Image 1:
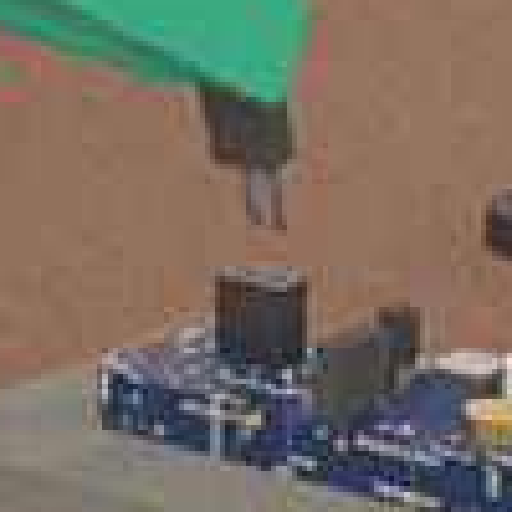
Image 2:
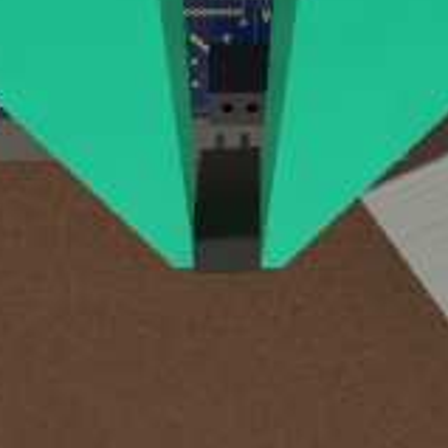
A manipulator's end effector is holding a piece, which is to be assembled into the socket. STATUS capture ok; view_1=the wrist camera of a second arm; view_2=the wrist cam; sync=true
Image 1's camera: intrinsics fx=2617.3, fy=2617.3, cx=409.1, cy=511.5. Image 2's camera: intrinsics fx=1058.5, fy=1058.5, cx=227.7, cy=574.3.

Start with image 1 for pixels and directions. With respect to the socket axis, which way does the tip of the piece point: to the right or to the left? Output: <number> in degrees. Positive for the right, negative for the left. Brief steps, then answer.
Tip at (268, 226)
10 mm back along its center line: (253, 151)
If it were straight, that would be at (269, 139)
The difference has a component of 16.5 px to the left
At about 9.06 px/mm, that's 16.5 / 9.06 = 1.8 mm
Its rear end leans asin(1.8 / 10) = 10° that way, so its tip points to the right
So: 10

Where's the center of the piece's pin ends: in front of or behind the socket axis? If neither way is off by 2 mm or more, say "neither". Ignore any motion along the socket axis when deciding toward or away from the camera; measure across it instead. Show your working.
Image 1: tip at (268, 226), socket at (262, 276)
Image 2: tip at (232, 137), socket at (239, 109)
Let g be the gap along the axis, d the offset away from image 1's camera, and s the offset to the right in image 1
s ≈ 0.6 mm
In image 1 it looks 5.5 mm out along the axis: 0.96 g + 0.28 d = 5.5
In image 2 it looks -1.1 mm across the axis (right is positive): 0.56 d - 0.83 s = -1.1
Solving: g = 6.0 mm, d = -1.1 mm
So: neither

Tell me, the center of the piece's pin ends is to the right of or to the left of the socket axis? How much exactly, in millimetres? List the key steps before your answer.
Tip at (268, 226), socket at (262, 276)
Gap along the axis ≈ 6.1 mm
Pushed straight in, it lands at (267, 278)
Its miss has a component of 5.3 px to the right
Scale that way ≈ 8.83 px/mm
Offset = 5.3 / 8.83 = 0.6 mm
So: Right, 0.6 mm

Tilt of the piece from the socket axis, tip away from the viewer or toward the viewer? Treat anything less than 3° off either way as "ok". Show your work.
If it were straight, the piece would be seen about 75° from end-on
It's seen about 57° from end-on
Its rear end leans 75 - 57 = 18° toward the viewer, so its tip points away from the viewer
So: Away
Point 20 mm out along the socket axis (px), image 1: (264, 102)
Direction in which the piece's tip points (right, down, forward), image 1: [0.14, 0.76, 0.64]
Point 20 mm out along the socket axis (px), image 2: (240, 215)
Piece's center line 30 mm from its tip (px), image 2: (227, 236)
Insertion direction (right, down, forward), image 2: [0.00, -0.90, 0.43]
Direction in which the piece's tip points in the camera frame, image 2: [0.02, -0.69, 0.72]
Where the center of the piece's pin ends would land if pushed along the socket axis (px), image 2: (232, 106)

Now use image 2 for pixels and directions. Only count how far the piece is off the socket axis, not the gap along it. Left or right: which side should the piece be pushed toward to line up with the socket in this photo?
right

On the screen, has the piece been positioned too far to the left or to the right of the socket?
It has been positioned too far to the left.
